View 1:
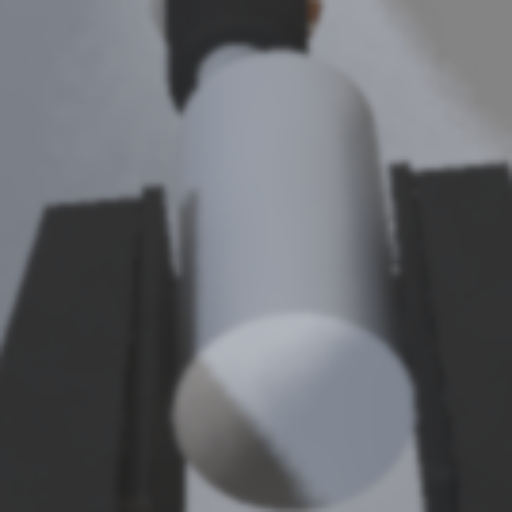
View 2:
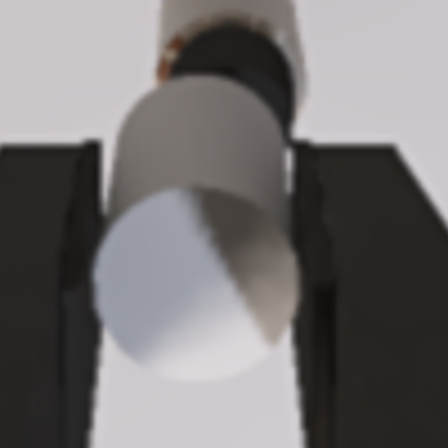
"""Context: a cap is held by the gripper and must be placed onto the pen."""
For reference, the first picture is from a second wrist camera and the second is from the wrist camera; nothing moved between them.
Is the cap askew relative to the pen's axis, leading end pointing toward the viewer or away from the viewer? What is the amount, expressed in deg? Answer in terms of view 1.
Toward, 1 deg
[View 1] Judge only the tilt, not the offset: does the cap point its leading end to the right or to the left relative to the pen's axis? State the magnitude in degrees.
0 deg
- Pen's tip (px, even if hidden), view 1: x=238, y=139
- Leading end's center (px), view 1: x=277, y=137
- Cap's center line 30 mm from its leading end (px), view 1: x=292, y=368
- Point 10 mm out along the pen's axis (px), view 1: x=239, y=206
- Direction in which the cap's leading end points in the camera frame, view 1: [-0.04, -0.37, 0.93]
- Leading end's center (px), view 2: x=200, y=157
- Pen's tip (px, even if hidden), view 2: x=234, y=156
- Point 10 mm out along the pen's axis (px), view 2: x=235, y=190
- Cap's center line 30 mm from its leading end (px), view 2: x=196, y=263
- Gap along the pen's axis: 0.3 mm
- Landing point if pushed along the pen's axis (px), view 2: x=200, y=156
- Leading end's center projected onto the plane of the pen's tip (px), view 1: x=277, y=135
